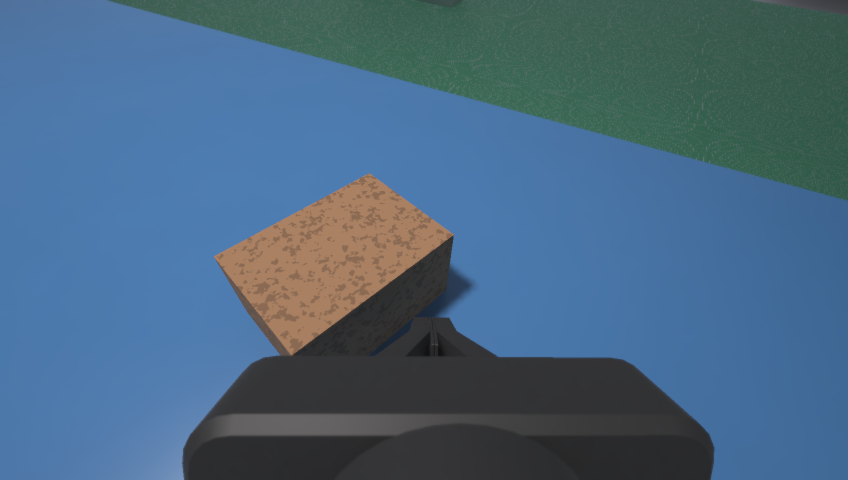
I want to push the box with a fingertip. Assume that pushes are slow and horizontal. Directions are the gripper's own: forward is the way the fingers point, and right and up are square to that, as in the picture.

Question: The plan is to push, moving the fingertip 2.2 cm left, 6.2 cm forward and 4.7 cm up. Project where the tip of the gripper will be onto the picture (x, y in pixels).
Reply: [393, 221]

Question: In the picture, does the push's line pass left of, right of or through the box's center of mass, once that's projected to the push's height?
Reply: Right of it

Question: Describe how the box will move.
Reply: It slides, and turns counterclockwise by about 30° (seen from above).

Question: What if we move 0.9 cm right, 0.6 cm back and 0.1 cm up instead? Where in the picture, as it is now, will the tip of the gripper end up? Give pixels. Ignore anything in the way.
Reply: [451, 339]

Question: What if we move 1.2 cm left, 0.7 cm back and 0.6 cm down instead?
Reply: [405, 355]

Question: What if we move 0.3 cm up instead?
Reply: [431, 330]

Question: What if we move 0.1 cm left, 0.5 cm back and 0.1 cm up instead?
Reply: [428, 339]

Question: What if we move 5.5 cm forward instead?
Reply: [426, 297]

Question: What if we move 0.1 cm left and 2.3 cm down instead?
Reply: [428, 379]
